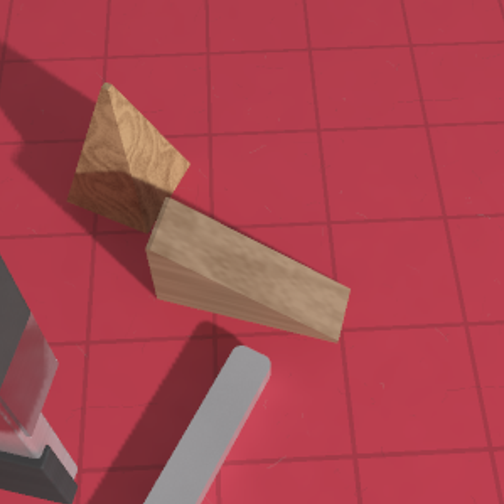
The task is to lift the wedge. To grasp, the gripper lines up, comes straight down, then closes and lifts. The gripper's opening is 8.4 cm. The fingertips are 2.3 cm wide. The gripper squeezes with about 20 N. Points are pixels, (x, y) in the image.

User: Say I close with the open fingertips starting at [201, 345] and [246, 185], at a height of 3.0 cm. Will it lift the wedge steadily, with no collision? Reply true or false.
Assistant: true
